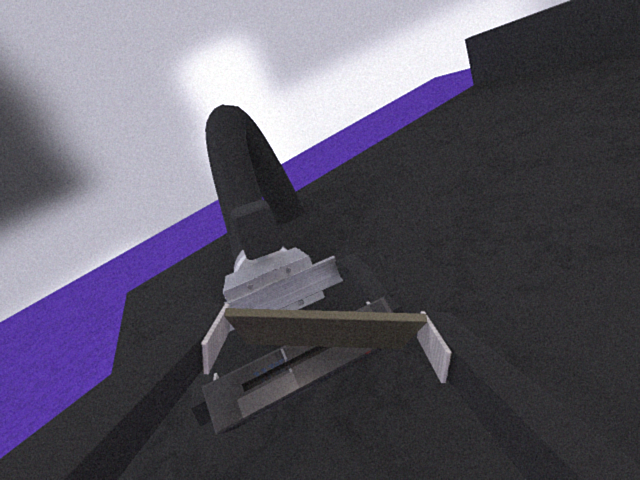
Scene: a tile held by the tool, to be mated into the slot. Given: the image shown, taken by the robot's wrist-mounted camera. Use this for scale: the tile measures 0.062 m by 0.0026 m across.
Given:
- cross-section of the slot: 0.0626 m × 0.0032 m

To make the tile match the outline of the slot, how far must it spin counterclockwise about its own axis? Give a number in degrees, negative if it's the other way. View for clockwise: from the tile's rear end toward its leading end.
28.1
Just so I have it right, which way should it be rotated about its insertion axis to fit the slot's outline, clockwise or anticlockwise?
Anticlockwise
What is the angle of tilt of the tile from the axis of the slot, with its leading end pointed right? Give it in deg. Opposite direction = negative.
2.0
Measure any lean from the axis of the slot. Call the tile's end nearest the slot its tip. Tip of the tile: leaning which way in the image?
Right
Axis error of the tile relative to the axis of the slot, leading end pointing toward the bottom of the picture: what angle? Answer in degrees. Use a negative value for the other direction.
3.3
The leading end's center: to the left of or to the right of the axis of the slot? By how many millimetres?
3.7 mm right
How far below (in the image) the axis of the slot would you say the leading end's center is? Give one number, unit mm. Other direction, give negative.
-2.4
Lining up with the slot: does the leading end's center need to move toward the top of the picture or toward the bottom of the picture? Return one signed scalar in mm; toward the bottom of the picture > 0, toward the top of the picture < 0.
2.4
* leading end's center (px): (323, 343)
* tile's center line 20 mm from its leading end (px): (324, 330)
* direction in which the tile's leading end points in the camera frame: [0.00, 0.51, 0.86]
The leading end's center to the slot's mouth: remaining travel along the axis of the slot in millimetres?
Can't tell exactly when looking along the axis: probably 1 to 16 mm. A side view would settle it.
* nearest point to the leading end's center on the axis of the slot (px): (314, 349)
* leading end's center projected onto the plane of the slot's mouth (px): (323, 345)
